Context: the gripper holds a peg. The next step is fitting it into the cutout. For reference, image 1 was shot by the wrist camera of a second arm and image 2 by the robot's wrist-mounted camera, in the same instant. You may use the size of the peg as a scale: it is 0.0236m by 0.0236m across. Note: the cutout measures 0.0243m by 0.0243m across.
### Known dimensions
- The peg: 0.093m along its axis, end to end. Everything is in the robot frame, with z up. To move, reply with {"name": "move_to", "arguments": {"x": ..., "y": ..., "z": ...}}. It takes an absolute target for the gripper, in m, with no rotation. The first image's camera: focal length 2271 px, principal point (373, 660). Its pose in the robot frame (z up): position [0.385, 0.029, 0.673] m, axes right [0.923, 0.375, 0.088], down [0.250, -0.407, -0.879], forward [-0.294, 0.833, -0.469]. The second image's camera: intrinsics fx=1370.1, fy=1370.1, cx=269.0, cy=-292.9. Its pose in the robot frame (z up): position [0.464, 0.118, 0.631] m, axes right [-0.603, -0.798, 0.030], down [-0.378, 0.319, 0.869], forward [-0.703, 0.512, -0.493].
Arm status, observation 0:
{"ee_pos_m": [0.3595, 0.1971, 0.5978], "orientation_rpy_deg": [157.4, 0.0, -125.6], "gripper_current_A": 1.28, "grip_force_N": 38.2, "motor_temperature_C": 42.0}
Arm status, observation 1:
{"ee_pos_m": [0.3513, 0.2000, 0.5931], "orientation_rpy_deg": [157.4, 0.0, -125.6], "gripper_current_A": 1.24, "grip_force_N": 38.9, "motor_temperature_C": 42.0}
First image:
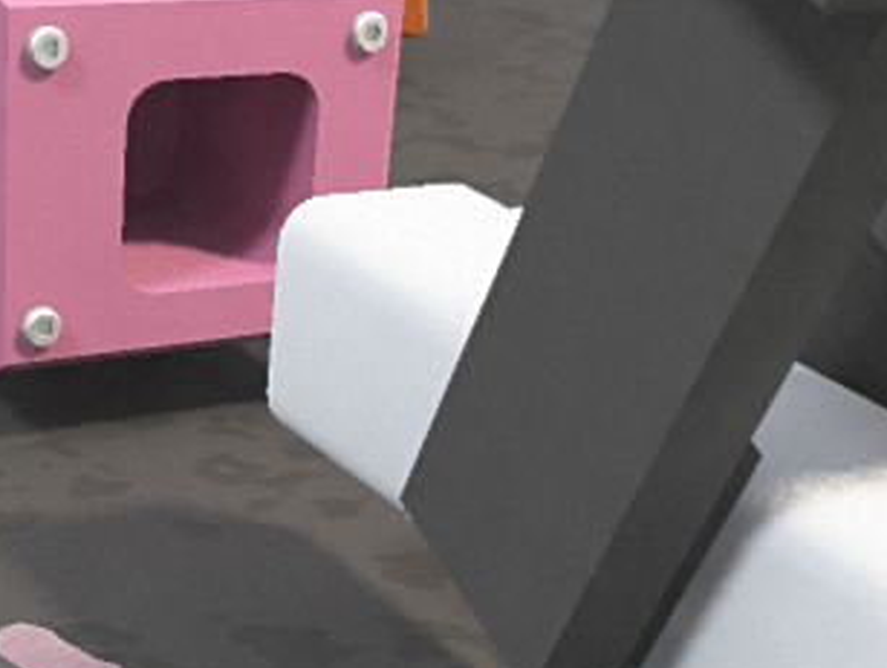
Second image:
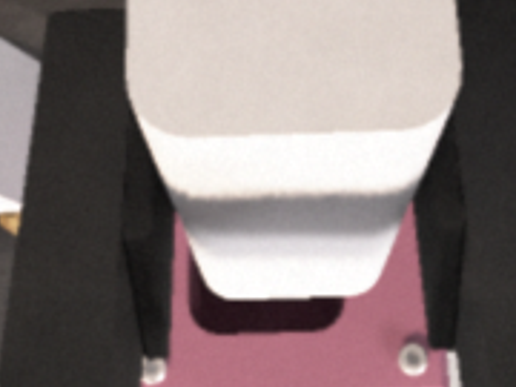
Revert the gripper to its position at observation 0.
{"name": "move_to", "arguments": {"x": 0.3595, "y": 0.1971, "z": 0.5978}}
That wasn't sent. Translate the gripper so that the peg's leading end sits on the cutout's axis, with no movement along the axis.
{"name": "move_to", "arguments": {"x": 0.3536, "y": 0.2031, "z": 0.5935}}
